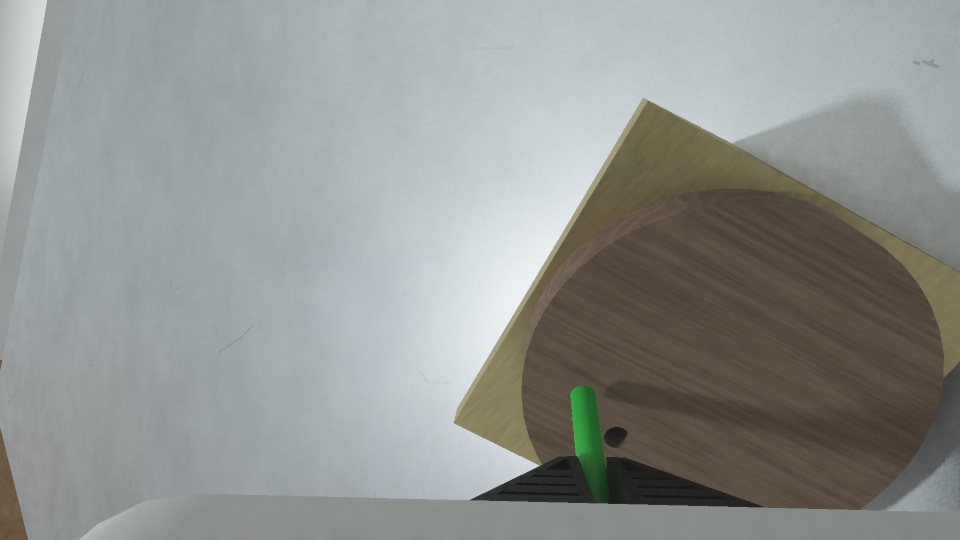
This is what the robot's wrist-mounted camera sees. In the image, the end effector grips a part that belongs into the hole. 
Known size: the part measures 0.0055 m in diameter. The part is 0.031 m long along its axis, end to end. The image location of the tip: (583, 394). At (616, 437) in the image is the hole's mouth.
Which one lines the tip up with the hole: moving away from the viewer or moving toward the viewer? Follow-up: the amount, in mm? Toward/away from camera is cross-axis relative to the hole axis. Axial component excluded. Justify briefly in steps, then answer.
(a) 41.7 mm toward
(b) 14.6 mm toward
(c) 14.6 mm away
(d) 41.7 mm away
Tip at (583, 394), hole at (616, 437)
Gap along the axis ≈ 3.6 mm
Pushed straight in, it lands at (582, 385)
Its miss has a component of 54.5 px toward the viewer
Scale that way ≈ 3.74 px/mm
Offset = 54.5 / 3.74 = 14.6 mm
Final answer: c
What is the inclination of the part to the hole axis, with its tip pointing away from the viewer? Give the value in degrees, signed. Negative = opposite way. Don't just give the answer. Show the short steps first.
Tip at (583, 394)
20 mm back along its center line: (591, 471)
If it were straight, that would be at (588, 453)
The difference has a component of 20.3 px away from the viewer
At about 4.34 px/mm, that's 20.3 / 4.34 = 4.7 mm
Its tail end leans asin(4.7 / 20) = 14° that way, so its tip points toward the viewer
Final answer: -14
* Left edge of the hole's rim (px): (604, 438)
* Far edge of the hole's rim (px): (617, 447)
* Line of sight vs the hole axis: 37 degrees
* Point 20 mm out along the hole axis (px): (626, 499)
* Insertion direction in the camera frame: [0.11, -0.36, 0.93]
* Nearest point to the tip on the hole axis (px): (618, 447)
